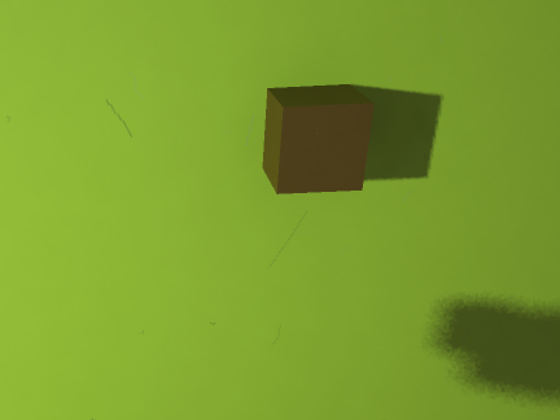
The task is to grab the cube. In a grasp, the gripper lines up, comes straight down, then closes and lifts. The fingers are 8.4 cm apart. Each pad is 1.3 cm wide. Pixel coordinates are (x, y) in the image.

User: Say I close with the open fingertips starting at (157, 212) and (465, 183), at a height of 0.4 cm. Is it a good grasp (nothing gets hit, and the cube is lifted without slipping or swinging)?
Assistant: No.
